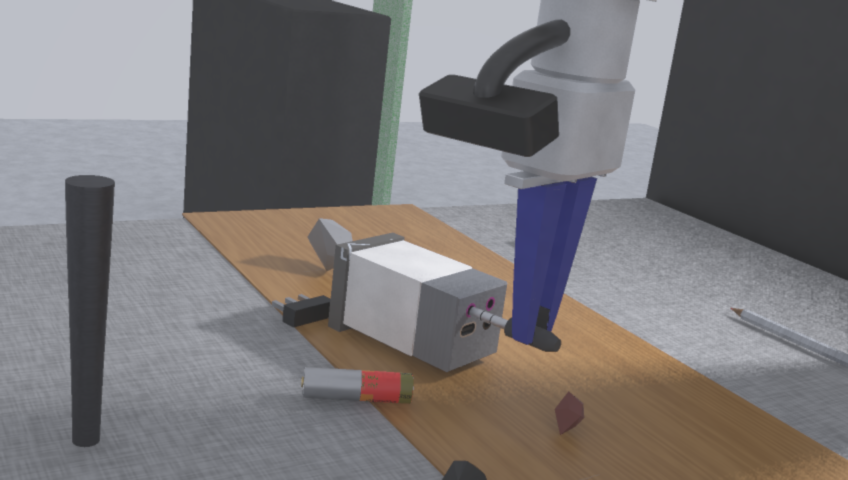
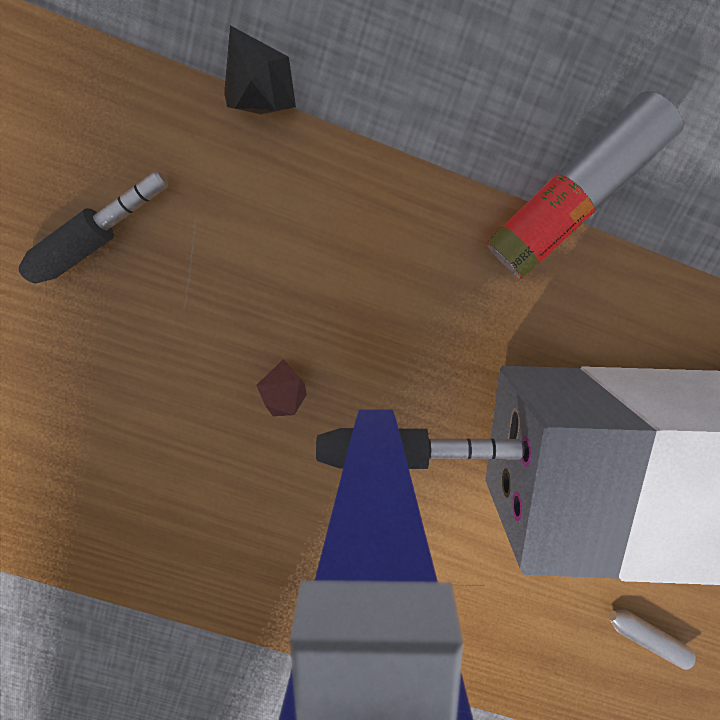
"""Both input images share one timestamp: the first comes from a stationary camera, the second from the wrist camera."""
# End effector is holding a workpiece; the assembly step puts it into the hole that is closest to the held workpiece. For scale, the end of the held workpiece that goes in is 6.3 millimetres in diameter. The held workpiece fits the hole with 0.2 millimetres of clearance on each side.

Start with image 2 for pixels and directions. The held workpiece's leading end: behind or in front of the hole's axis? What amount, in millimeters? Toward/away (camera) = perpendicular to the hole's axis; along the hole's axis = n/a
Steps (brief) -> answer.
Image 2: leading end at [522, 449], hole at [525, 451]
Image 1: leading end at [471, 311], hole at [470, 310]
Let g be the gap along the axis, d the offset away from image 2's camera, and s the offset downward in image 2
s ≈ -0.7 mm
In image 2 it looks 1.0 mm out along the axis: 0.95 g + 0.32 d = 1.0
In image 1 it looks 0.3 mm across the axis (down is positive): 0.57 d - 0.82 s = 0.3
Solving: g = 1.2 mm, d = -0.5 mm
Answer: in front, 0.5 mm
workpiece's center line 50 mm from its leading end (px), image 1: [536, 337]
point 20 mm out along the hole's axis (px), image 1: [495, 320]
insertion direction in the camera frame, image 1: [-0.75, -0.28, 0.60]
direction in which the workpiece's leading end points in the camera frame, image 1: [-0.77, -0.28, 0.58]
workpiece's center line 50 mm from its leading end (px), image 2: [364, 448]
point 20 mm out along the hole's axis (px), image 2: [462, 449]
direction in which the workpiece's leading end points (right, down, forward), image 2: [1.00, 0.00, -0.03]
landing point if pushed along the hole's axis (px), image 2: [526, 449]
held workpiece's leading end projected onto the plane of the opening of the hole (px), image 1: [469, 310]
